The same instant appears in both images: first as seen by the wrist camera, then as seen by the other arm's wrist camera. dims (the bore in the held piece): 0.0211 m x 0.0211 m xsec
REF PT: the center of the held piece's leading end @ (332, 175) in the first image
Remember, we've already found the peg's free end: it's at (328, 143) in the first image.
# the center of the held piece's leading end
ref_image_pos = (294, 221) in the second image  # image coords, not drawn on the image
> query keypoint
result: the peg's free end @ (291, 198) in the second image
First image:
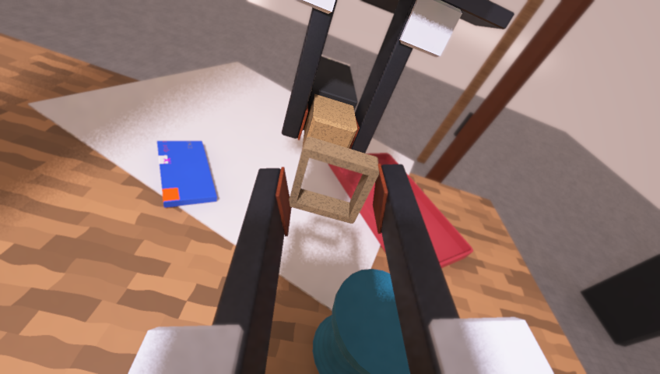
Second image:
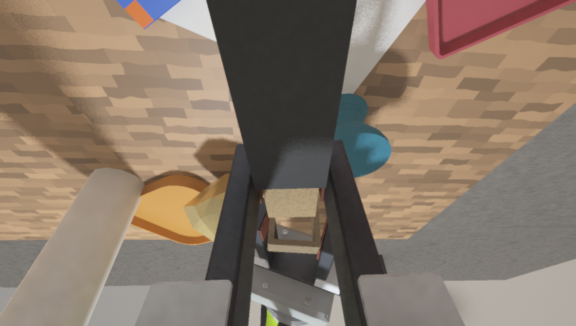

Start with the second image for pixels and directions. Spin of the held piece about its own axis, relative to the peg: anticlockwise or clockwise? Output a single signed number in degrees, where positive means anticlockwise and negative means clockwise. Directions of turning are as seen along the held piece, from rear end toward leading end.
2
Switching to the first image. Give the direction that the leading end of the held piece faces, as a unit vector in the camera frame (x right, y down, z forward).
[0.09, -0.61, 0.79]
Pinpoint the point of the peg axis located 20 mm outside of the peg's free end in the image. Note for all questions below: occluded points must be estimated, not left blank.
(329, 171)
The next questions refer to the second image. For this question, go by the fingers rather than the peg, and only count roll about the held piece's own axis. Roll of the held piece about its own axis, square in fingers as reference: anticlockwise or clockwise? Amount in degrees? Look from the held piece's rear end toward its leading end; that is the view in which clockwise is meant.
18° clockwise
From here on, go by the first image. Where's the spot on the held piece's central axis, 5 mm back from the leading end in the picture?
(331, 183)
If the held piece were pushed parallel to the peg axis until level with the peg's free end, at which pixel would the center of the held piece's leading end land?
(331, 143)
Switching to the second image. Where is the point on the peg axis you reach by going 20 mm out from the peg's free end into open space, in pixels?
(292, 218)
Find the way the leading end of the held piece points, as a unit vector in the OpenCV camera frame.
[0.09, -0.67, -0.74]
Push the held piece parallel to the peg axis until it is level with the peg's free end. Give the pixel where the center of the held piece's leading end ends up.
(294, 199)
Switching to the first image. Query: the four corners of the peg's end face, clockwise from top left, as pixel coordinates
(315, 121), (353, 132), (340, 163), (304, 153)
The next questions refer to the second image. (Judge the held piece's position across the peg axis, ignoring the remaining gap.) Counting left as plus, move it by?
1 mm
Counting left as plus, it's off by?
-1 mm
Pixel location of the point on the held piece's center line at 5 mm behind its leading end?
(293, 225)
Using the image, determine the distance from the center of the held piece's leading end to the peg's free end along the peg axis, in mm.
23
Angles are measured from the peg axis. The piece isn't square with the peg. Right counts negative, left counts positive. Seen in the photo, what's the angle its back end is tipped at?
7°
